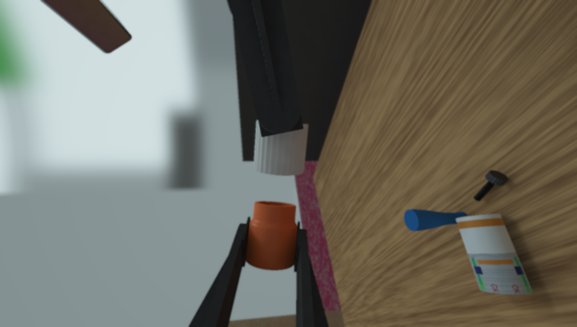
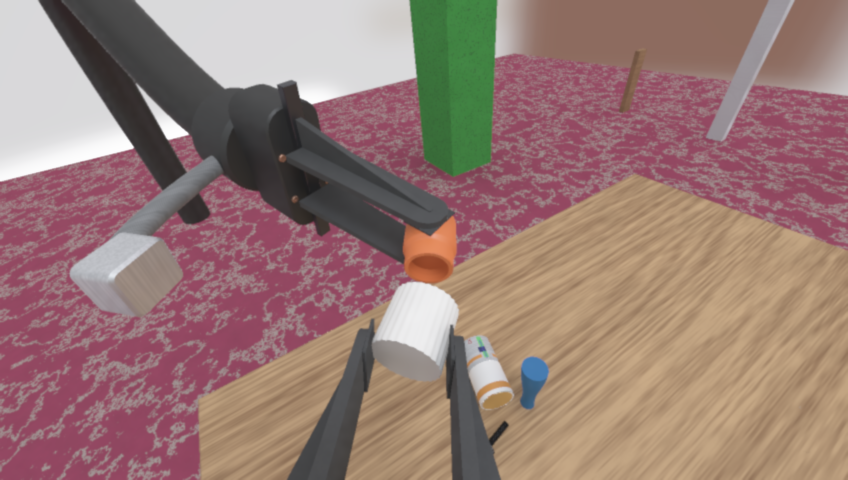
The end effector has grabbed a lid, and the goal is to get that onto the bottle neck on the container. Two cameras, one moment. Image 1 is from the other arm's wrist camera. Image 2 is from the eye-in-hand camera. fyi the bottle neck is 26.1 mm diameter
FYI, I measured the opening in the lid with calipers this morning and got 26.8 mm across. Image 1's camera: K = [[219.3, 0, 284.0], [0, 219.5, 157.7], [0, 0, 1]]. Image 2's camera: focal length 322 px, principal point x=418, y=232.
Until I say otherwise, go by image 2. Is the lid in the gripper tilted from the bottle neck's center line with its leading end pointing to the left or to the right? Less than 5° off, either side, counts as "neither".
right

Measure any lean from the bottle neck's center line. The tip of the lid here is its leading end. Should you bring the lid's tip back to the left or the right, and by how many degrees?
The left, 15°
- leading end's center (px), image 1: x=278, y=169
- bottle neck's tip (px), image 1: x=275, y=203
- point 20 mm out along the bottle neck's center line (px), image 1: x=278, y=171
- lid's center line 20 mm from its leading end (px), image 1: x=281, y=138
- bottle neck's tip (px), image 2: x=428, y=269
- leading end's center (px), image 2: x=426, y=304
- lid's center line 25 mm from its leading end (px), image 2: x=408, y=351
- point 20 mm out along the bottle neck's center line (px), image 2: x=426, y=301
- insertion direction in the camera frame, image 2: [0.07, -0.70, 0.71]
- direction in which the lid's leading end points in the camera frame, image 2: [0.32, -0.65, 0.69]
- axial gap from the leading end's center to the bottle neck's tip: 21.3 mm
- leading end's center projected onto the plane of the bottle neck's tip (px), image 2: x=428, y=269
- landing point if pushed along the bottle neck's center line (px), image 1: x=275, y=203
